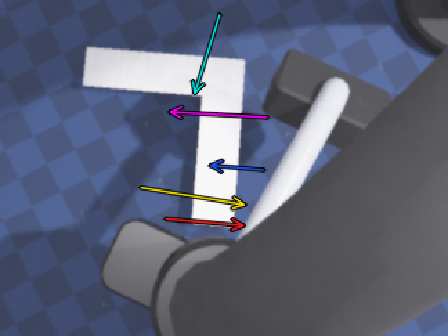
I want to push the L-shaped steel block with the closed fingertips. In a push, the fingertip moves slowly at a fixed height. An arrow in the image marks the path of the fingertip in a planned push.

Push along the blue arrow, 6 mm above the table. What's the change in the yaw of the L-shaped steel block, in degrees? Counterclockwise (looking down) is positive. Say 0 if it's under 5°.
-15
